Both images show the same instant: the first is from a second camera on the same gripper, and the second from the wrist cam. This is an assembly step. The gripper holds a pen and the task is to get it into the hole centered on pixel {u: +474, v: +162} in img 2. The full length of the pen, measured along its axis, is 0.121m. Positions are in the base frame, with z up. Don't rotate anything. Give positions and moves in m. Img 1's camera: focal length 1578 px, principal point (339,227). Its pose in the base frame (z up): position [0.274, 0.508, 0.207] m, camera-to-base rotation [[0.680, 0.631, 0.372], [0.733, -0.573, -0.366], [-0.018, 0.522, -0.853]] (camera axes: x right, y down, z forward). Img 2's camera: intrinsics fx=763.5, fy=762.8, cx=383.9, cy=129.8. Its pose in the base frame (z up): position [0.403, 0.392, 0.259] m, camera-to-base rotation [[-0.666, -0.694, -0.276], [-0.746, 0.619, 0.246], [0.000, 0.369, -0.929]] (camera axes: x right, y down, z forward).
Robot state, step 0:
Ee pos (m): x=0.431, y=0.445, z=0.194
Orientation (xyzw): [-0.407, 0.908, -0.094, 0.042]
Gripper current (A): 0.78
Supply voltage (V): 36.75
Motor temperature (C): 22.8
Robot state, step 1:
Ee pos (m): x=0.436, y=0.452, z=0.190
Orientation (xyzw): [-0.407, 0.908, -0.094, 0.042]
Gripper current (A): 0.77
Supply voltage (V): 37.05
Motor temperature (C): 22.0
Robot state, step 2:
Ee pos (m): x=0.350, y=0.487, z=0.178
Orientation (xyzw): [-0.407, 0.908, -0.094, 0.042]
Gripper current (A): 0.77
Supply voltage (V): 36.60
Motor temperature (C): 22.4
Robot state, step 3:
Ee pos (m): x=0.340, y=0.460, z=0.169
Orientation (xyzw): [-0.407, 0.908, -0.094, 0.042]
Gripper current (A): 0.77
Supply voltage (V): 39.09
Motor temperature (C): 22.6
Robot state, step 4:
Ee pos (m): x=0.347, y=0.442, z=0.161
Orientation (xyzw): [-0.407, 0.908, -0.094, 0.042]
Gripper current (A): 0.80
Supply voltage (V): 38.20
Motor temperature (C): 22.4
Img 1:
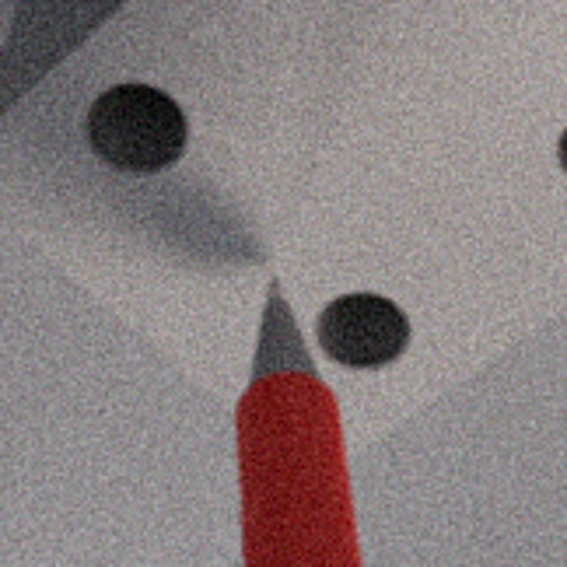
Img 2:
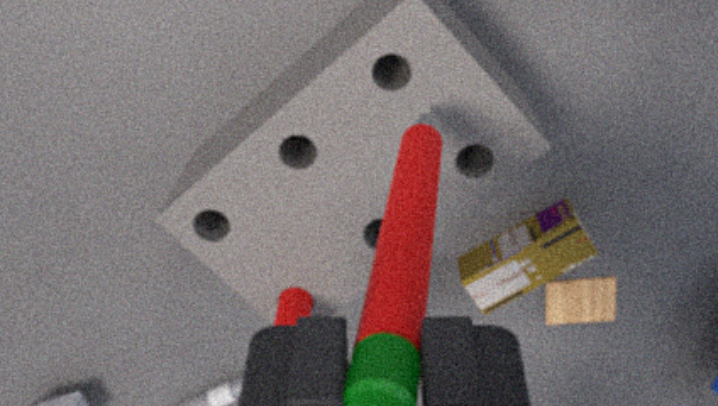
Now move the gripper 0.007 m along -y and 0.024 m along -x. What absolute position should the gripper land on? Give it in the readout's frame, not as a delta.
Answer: x=0.323, y=0.435, z=0.161
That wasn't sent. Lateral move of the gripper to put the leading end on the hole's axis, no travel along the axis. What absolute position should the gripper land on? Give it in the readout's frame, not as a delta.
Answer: x=0.324, y=0.443, z=0.161
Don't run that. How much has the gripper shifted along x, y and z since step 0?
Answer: x=-0.084, y=-0.003, z=-0.033
